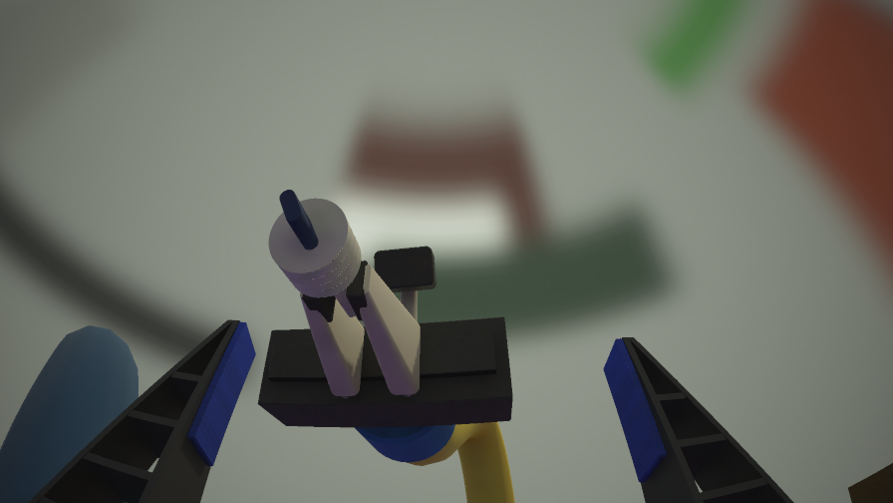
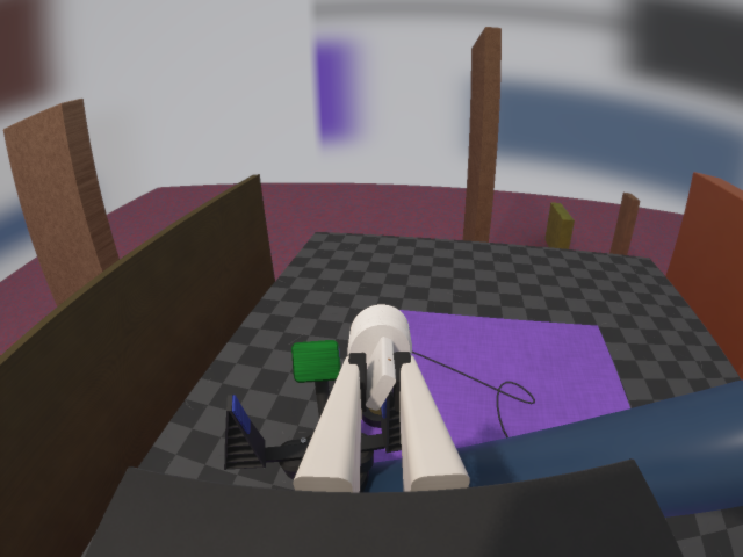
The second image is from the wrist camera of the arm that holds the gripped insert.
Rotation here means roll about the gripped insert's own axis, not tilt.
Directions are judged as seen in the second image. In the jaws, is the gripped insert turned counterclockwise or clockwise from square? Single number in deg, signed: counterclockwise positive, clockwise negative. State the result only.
-26
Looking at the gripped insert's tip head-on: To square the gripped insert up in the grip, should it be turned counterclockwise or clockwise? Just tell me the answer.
clockwise
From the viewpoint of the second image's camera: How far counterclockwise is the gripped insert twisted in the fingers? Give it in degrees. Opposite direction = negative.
-26
